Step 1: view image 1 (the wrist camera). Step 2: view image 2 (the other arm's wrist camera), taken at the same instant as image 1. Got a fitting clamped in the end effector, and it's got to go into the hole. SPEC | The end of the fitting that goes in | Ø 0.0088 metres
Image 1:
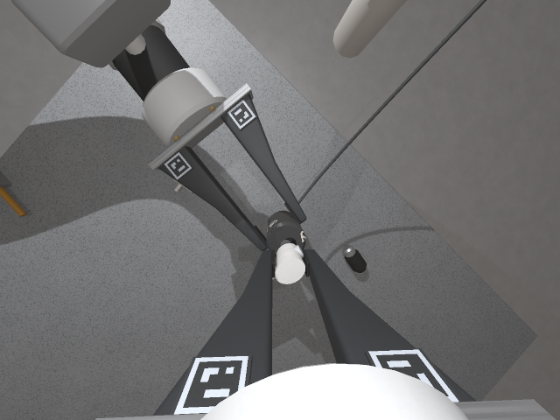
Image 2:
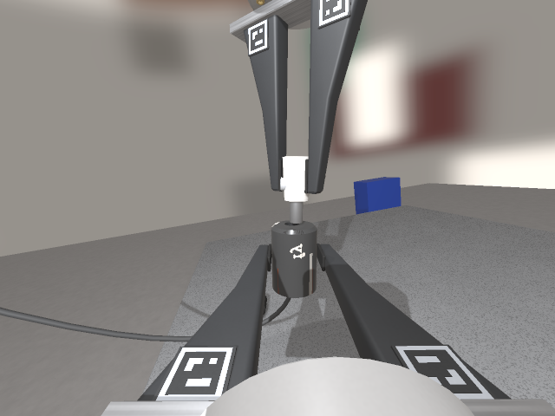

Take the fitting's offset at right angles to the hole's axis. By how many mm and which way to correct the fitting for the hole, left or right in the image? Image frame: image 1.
3 mm right
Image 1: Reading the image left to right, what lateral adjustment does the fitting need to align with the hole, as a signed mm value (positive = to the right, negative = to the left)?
+3 mm
